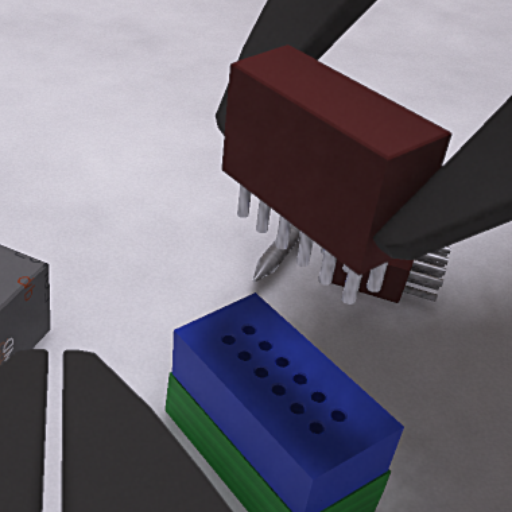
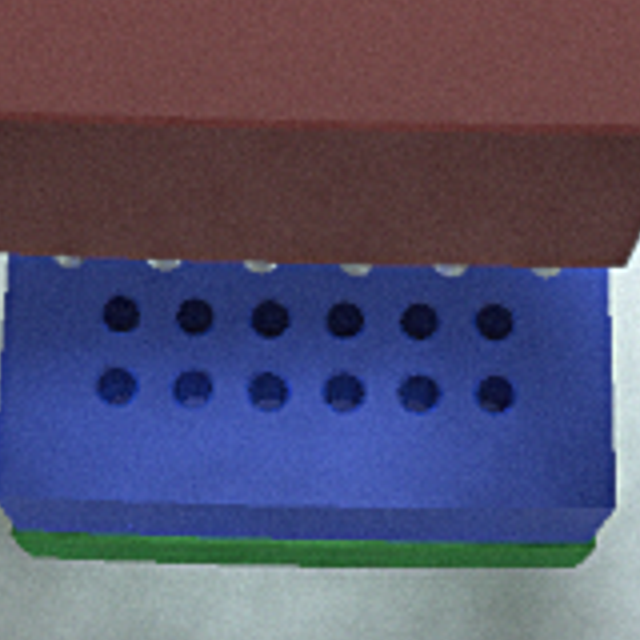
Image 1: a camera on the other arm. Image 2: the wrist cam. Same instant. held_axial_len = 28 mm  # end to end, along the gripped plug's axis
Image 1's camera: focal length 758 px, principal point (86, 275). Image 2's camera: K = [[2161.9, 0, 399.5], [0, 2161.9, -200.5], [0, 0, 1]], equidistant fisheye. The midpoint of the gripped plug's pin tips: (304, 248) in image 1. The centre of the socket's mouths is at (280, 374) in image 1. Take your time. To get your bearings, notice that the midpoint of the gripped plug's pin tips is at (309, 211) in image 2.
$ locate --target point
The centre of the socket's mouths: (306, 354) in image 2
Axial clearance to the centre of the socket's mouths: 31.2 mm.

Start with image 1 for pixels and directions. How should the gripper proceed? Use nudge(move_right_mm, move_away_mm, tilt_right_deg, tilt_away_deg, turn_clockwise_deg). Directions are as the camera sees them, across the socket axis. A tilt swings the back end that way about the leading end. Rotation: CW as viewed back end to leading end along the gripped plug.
nudge(-0.1, -0.1, 0, 0, 0)
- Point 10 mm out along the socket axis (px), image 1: (287, 338)
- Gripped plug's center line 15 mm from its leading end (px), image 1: (318, 171)
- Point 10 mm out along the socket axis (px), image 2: (307, 314)
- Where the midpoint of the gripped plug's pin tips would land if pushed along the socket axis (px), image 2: (306, 355)
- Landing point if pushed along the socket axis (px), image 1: (281, 374)
